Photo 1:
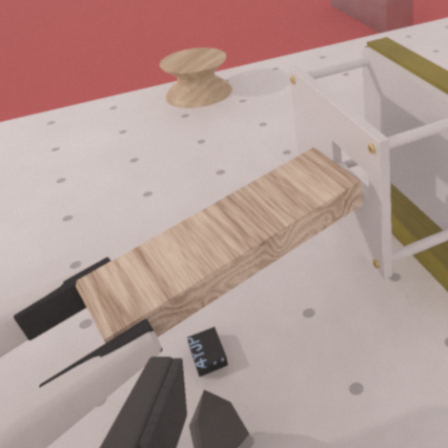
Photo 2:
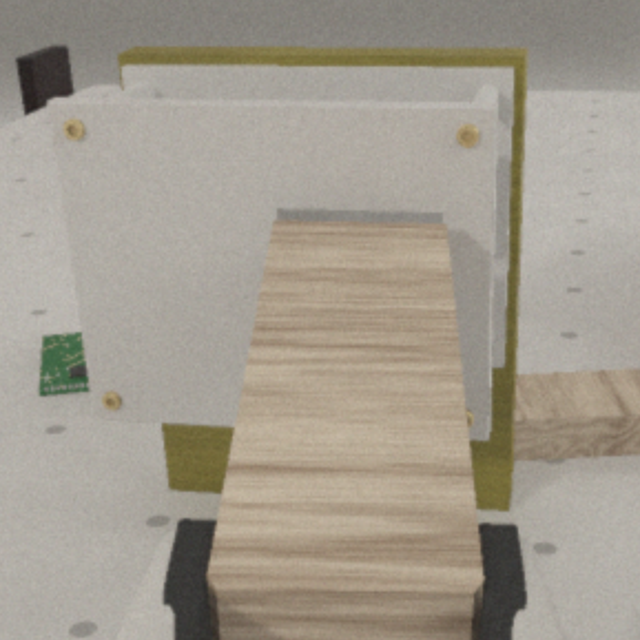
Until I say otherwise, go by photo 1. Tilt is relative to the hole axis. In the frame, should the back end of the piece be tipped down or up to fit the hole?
up
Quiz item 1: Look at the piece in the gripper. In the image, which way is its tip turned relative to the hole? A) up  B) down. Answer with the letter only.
A
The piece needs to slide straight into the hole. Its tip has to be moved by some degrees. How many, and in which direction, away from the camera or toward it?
3 degrees, toward the camera.
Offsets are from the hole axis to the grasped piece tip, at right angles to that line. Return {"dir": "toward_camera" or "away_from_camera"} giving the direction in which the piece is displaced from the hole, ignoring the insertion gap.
{"dir": "toward_camera"}
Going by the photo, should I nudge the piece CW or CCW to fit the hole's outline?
Nudge it 3° CCW.
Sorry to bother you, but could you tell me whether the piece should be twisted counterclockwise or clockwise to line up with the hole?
Counterclockwise
